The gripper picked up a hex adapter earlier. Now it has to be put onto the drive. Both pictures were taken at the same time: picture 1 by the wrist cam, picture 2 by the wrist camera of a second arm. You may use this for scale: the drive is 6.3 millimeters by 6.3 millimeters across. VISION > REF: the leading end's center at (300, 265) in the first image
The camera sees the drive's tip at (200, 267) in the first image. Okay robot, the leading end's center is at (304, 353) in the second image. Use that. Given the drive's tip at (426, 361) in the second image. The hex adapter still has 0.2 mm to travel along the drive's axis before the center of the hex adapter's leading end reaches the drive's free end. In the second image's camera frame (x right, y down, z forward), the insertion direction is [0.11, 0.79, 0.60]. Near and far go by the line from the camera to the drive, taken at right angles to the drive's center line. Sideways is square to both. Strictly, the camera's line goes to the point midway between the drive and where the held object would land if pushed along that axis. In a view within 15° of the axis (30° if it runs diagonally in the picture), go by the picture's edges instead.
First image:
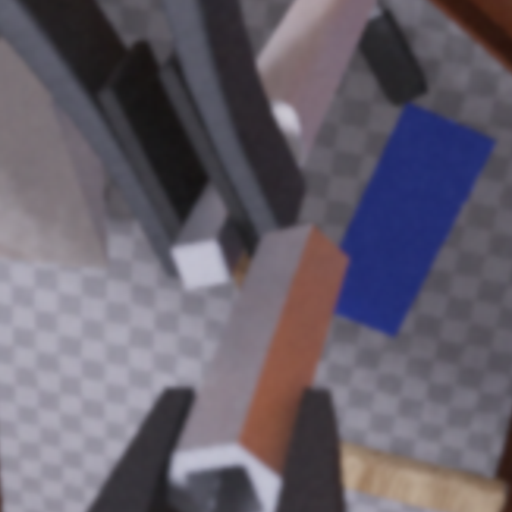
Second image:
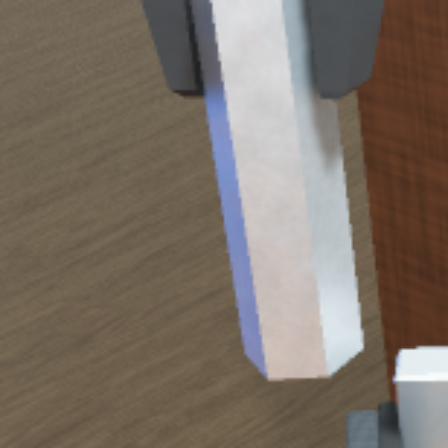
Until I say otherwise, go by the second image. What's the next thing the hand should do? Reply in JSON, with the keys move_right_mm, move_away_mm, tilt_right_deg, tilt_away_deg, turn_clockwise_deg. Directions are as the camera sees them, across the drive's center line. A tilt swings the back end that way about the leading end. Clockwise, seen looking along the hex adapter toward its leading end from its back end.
{"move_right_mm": 12.7, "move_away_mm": -4.2, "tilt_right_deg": 0, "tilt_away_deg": 0, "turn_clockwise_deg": 0}
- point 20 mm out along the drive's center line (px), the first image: (158, 355)
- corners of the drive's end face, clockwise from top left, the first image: (174, 253), (212, 245), (225, 281), (187, 288)
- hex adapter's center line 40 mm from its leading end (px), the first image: (232, 469)
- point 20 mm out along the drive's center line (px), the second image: (411, 184)
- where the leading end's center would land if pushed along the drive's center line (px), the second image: (304, 354)
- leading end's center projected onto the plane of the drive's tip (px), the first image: (301, 264)
